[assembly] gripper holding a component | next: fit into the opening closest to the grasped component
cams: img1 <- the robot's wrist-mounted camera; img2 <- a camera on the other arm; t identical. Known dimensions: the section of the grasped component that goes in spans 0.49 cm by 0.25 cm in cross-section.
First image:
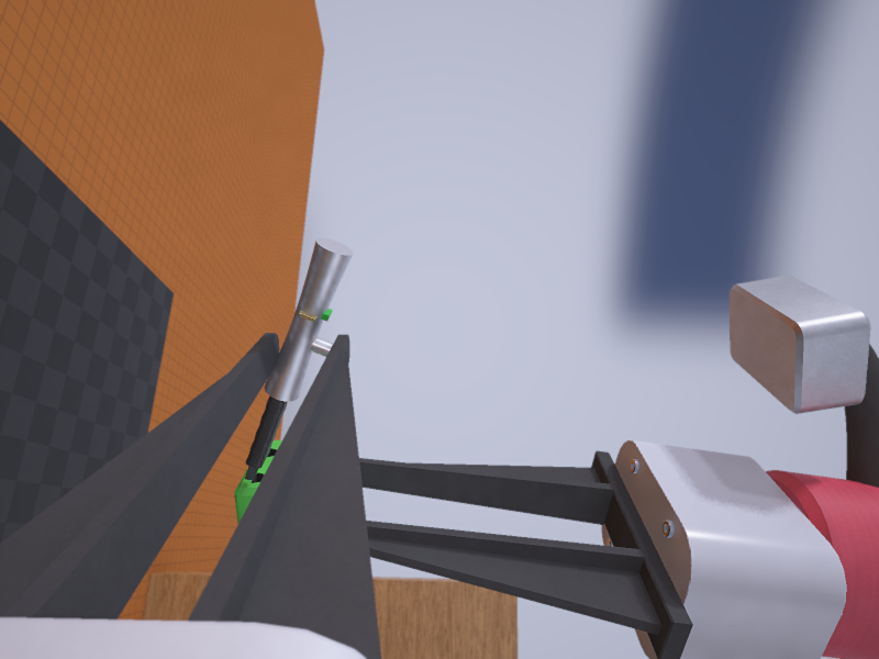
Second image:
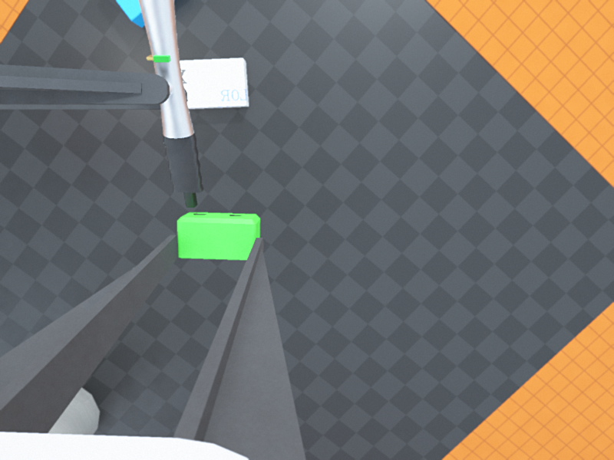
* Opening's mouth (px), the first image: (258, 477)
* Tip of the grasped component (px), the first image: (250, 475)
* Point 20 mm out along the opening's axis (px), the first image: (252, 420)
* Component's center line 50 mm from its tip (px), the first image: (303, 333)
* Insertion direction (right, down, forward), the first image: [-0.02, 0.94, 0.34]
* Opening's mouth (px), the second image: (199, 214)
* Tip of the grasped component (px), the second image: (191, 206)
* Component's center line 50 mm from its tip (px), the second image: (169, 79)
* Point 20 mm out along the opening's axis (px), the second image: (198, 164)
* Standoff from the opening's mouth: 3.1 mm
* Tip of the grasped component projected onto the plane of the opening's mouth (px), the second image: (191, 213)
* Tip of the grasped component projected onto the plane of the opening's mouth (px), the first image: (251, 484)

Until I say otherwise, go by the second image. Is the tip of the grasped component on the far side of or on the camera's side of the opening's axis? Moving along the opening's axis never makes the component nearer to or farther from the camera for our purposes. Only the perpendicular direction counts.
Far side

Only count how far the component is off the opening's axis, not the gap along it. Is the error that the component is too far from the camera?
Yes

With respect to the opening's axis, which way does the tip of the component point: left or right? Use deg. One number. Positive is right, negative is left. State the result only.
7

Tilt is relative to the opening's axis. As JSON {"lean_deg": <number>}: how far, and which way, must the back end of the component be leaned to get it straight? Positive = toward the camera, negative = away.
{"lean_deg": -21}

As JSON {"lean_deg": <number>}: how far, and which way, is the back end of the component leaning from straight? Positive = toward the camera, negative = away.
{"lean_deg": 21}
